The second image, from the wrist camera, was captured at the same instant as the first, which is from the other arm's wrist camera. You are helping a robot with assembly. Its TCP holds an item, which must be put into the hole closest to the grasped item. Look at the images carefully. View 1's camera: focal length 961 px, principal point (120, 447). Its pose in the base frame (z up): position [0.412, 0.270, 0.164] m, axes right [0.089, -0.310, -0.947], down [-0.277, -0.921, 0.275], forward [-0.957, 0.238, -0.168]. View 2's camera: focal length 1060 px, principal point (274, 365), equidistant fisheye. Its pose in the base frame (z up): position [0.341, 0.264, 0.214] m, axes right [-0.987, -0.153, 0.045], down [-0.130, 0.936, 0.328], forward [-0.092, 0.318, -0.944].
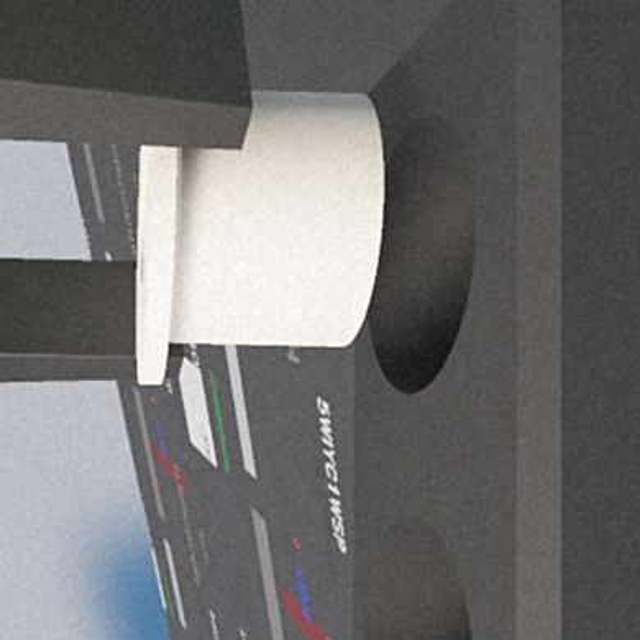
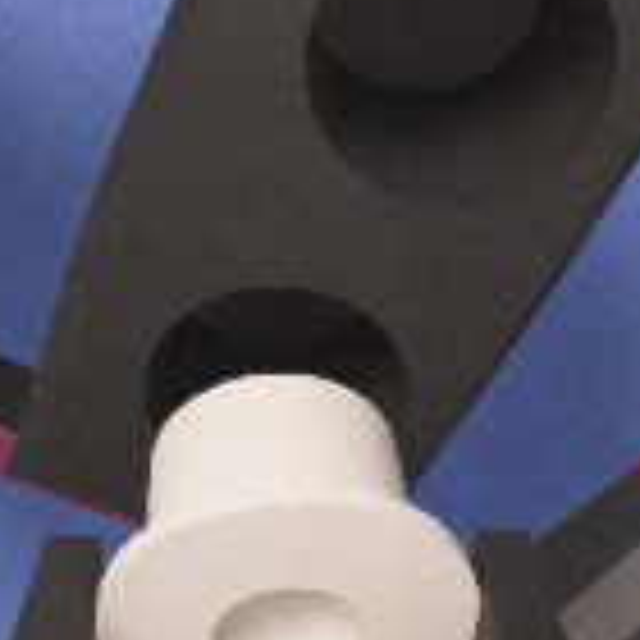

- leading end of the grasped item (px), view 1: (347, 223)
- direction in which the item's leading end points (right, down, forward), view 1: [1.00, 0.02, 0.02]
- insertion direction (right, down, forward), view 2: [0.00, -0.59, 0.81]
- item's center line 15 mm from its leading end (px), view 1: (194, 219)
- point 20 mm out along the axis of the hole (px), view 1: (209, 251)

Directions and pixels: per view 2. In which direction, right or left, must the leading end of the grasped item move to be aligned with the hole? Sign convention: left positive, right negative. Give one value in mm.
-0.1

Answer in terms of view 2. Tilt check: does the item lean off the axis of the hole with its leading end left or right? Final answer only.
left

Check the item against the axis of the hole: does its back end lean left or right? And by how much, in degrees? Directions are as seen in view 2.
3.6 degrees right

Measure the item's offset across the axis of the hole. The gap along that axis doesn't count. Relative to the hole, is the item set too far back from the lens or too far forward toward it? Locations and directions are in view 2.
Too far back from the lens, 3.8 mm.
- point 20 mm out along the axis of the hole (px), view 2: (275, 546)
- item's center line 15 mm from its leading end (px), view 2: (284, 590)
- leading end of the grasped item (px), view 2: (274, 470)
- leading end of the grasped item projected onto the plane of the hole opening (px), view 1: (408, 225)
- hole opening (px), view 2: (276, 400)
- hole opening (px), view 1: (413, 258)

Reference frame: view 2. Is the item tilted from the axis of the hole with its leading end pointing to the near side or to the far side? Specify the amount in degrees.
2.1 degrees to the near side

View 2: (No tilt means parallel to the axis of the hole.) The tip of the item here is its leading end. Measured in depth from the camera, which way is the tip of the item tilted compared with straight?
Toward the camera
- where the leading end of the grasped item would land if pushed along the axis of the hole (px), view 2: (274, 429)
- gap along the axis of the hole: 6.1 mm
